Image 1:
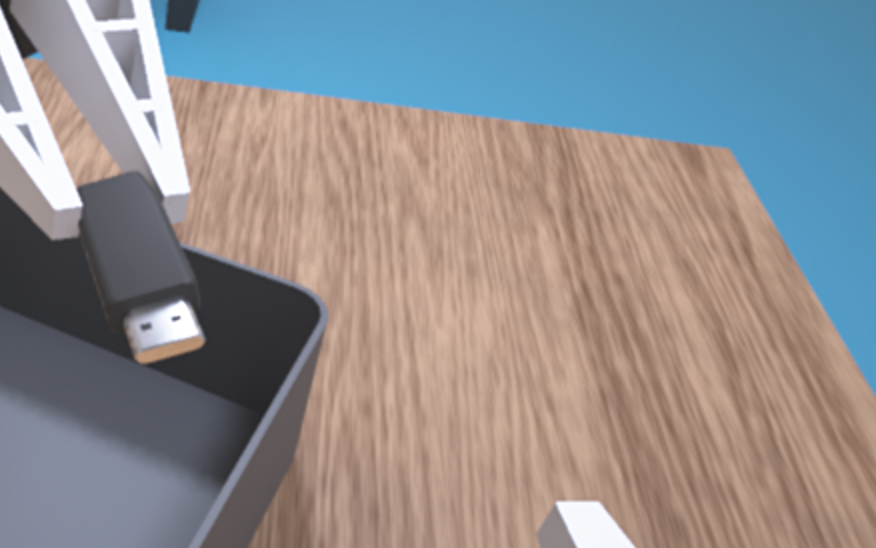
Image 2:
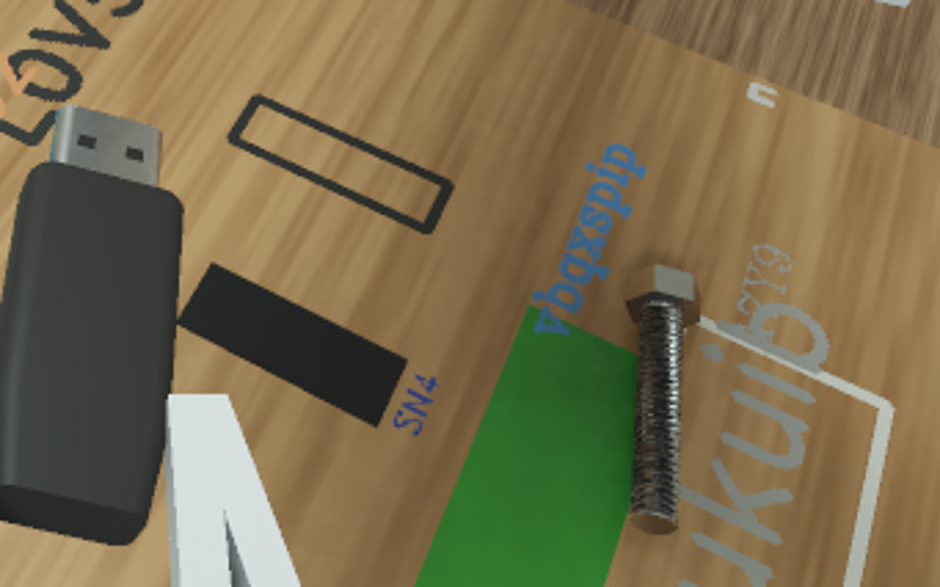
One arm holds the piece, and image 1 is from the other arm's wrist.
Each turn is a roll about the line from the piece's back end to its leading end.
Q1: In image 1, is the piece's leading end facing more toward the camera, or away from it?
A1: Toward

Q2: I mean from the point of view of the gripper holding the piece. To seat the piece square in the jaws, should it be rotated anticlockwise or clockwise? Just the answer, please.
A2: Anticlockwise

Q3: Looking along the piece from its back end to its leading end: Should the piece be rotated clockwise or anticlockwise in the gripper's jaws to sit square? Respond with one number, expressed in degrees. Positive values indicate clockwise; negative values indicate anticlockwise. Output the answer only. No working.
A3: -16

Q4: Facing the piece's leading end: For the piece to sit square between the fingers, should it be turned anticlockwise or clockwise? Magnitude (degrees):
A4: Clockwise, 16°

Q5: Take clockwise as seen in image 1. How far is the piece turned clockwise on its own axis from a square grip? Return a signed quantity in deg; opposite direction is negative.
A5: -16
